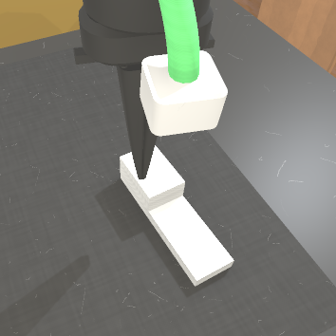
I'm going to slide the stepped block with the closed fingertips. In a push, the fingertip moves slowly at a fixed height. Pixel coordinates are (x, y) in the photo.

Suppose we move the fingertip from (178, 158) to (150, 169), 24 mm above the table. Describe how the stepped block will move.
It slides, and turns counterclockwise by about 15° (seen from above).
